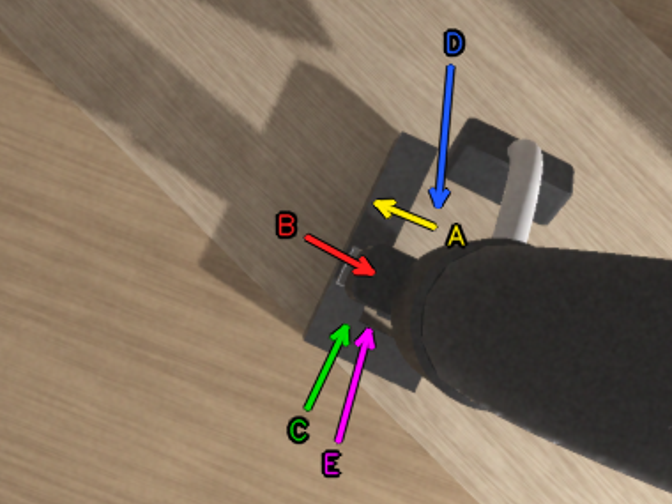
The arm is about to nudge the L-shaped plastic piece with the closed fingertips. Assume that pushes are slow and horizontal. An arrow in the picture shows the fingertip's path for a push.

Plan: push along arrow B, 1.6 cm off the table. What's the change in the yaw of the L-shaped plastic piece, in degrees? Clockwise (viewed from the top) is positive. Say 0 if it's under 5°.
0
